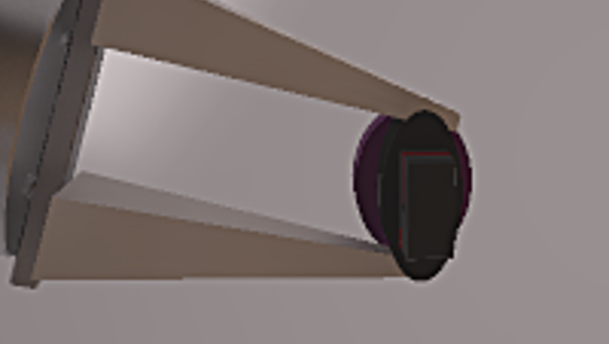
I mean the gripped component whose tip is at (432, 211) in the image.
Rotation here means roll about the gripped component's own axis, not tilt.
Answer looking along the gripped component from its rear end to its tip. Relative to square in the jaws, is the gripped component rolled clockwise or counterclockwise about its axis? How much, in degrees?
Clockwise, 14°
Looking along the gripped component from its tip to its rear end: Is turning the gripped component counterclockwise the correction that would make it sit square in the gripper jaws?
No
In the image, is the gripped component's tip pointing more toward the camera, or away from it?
Toward
